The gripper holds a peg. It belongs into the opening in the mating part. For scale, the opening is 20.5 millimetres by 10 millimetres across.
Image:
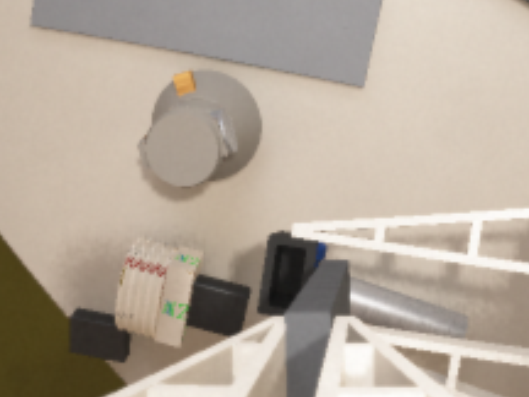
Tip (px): (336, 289)
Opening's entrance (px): (286, 277)
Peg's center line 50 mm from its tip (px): (324, 317)
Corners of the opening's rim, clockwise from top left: (276, 243), (306, 248), (297, 310), (267, 305)
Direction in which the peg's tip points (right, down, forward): [0.03, 0.01, 1.00]
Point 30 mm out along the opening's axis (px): (281, 286)
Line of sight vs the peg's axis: 9°

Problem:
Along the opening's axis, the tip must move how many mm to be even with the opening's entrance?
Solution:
Unclear when looking along the axis: probably 0 to 14 mm. A side view would settle it.
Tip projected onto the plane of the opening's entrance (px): (336, 289)

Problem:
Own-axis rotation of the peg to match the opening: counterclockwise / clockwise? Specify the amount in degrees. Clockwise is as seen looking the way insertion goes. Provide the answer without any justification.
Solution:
Clockwise, 9°

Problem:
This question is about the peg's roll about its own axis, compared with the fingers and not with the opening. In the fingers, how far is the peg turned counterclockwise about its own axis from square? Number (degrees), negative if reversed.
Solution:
0

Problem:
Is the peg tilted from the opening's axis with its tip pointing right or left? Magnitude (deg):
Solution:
Right, 4°

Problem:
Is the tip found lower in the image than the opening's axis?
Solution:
Yes

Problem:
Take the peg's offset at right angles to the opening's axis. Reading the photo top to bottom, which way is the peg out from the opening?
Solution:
Toward the bottom

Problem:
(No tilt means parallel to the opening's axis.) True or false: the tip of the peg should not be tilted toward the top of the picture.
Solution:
True

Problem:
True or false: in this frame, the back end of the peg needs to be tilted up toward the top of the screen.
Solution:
True
